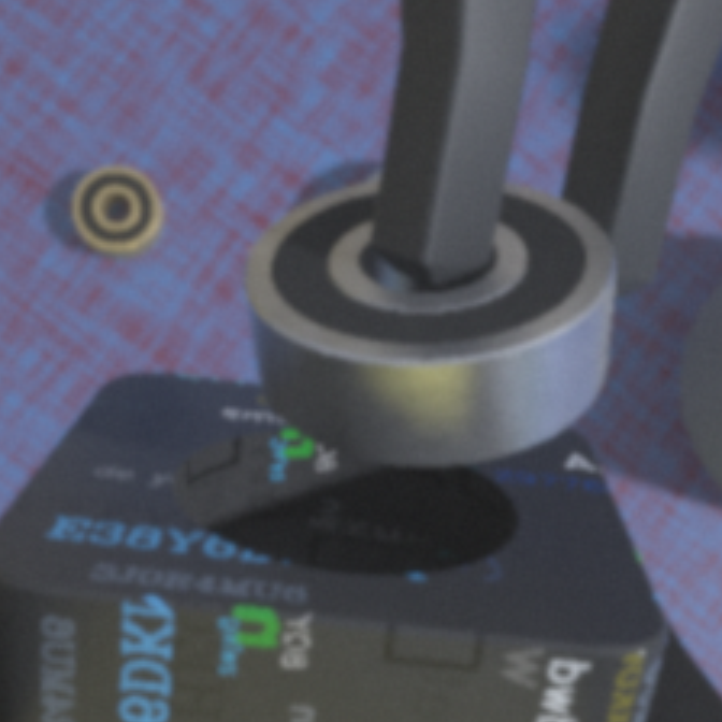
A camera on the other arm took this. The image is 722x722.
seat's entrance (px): (348, 493)
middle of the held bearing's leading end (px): (431, 355)
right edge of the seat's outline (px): (518, 516)
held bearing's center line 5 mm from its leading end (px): (429, 309)
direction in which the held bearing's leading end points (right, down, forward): [0.04, 0.73, 0.68]
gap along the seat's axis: 13 mm
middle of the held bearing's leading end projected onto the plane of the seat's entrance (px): (412, 485)
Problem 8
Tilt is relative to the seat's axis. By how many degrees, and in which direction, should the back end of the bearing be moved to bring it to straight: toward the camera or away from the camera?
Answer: 18.2°, away from the camera
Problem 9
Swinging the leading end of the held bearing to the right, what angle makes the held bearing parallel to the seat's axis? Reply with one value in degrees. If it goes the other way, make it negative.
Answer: -9.0
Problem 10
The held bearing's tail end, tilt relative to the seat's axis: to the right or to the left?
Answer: left
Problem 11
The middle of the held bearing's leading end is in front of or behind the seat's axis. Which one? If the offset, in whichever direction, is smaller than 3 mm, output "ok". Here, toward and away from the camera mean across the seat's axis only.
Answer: behind
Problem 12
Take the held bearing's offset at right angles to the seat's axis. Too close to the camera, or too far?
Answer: Too far.
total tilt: 20.2°
